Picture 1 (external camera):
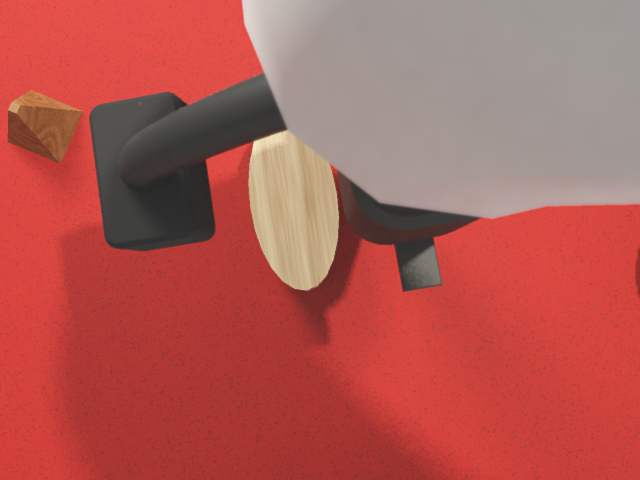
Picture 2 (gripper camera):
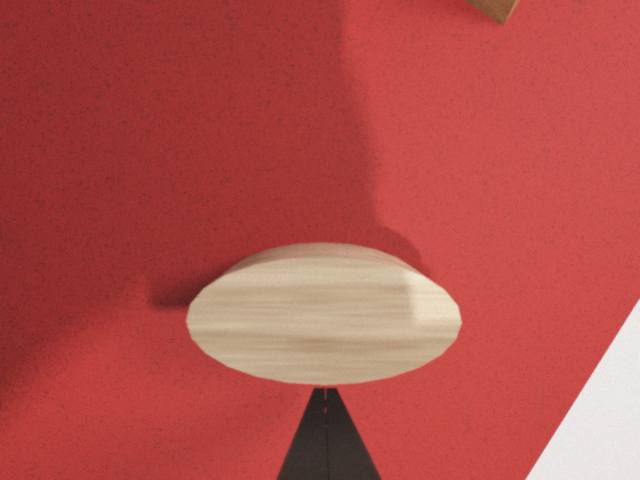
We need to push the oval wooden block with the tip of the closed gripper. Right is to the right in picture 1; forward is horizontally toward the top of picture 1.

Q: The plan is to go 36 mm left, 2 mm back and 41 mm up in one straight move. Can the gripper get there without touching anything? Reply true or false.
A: false
